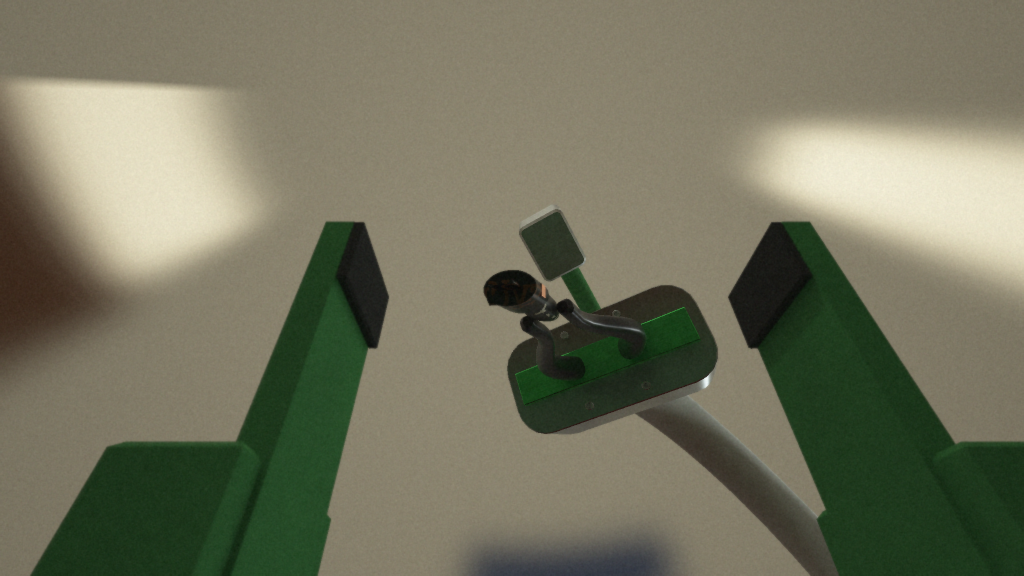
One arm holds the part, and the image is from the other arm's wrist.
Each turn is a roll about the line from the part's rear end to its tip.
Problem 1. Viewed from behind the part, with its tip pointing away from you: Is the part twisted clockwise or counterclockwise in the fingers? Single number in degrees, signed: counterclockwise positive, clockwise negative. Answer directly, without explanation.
20
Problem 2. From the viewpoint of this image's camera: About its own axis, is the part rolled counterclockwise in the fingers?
No
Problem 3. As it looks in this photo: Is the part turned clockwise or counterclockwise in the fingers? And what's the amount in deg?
20° clockwise
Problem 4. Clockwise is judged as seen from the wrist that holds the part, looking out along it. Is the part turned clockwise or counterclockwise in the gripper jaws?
Counterclockwise
